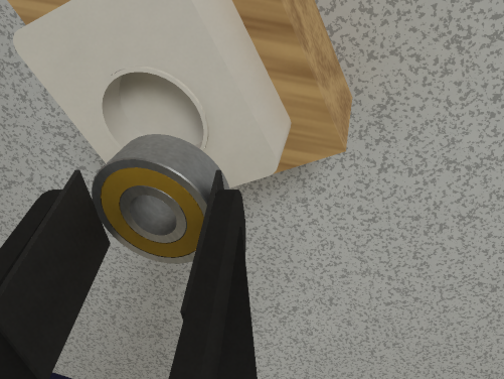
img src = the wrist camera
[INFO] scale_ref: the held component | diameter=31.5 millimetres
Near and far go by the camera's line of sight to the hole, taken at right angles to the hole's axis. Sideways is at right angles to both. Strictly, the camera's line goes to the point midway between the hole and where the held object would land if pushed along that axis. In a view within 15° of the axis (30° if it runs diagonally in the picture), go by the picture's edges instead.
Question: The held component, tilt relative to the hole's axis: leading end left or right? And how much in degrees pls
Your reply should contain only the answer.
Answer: right, 4°
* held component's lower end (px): (173, 189)
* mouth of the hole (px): (153, 122)
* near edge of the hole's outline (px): (177, 86)
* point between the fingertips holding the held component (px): (159, 209)
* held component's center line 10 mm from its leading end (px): (156, 211)
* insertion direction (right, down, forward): [0.13, -0.63, 0.76]
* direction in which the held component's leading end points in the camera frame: [0.19, -0.60, 0.78]
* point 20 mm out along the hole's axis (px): (125, 156)
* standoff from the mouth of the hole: 30 mm
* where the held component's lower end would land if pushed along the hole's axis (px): (207, 133)
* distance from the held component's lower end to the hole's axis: 17 mm
